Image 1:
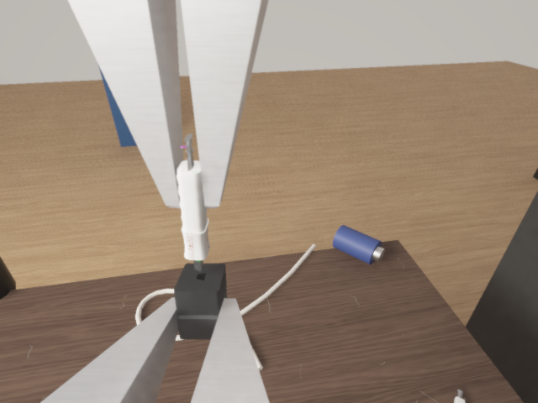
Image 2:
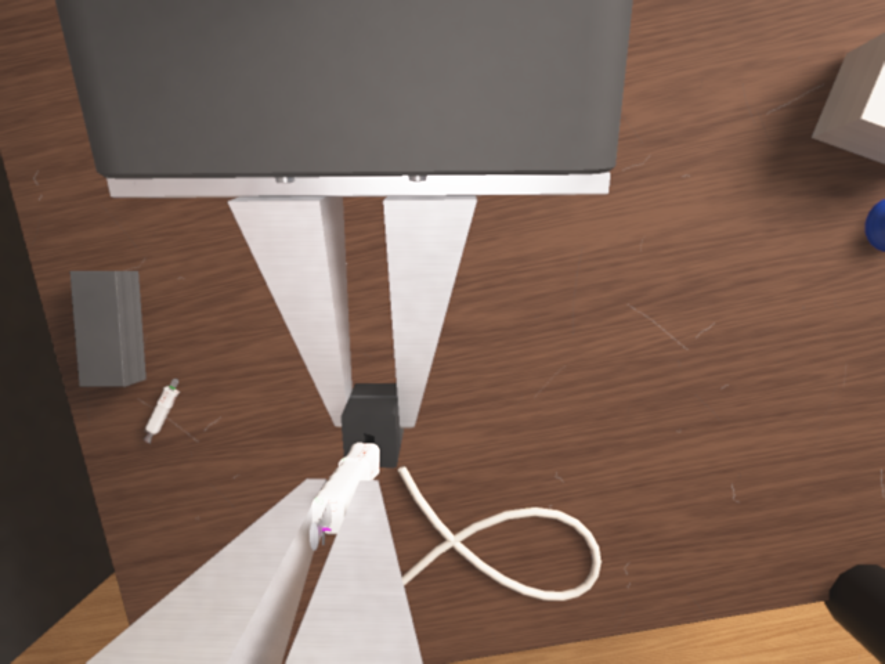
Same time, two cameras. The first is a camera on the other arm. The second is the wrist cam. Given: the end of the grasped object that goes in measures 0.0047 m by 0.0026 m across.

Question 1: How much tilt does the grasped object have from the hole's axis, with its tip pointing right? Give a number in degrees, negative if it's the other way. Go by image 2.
+7
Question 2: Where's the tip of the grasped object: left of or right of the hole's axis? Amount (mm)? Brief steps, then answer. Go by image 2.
Tip at [372, 449], hole at [369, 441]
Gap along the axis ≈ 1.9 mm
Pushed straight in, it lands at [373, 446]
Its miss has a component of 4.9 px right
Scale that way ≈ 3.26 px/mm
Offset = 4.9 / 3.26 = 1.5 mm
Answer: Right, 1.5 mm
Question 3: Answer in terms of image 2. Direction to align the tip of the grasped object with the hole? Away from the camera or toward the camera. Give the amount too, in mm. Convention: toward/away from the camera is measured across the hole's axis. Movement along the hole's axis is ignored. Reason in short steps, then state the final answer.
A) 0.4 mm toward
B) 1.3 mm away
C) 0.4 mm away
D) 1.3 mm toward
Image 2: tip at [372, 449], hole at [369, 441]
Image 1: tip at [199, 269], hole at [201, 276]
Let g be the gap along the axis, d the offset away from image 2's camera, and s the offset to the right in image 2
s ≈ 1.5 mm
In image 2 it looks 2.1 mm out along the axis: 0.52 g + 0.85 d - 0.01 s = 2.1
In image 1 it looks 2.7 mm out along the axis: 0.84 g + 0.47 d + 0.28 s = 2.7
Solving: g = 2.0 mm, d = 1.3 mm
Answer: D
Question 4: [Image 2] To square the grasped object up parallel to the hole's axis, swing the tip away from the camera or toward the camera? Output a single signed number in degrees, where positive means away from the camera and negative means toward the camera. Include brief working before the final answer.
Tip at [372, 449]
50 mm back along its center line: [321, 525]
If it were straight, that would be at [337, 570]
The difference has a component of 35.2 px toward the camera
At about 3.74 px/mm, that's 35.2 / 3.74 = 9.4 mm
Its rear end leans asin(9.4 / 50) = 11° that way, so its tip points away from the camera
Answer: -11
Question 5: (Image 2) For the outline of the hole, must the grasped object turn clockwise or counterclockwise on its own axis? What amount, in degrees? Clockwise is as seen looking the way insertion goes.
Counterclockwise, 1 degree
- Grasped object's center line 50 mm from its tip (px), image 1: [189, 152]
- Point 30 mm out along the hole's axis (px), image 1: [195, 204]
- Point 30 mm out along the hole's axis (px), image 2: [351, 501]
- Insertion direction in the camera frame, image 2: [0.03, -0.32, 0.95]
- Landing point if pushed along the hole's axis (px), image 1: [199, 273]
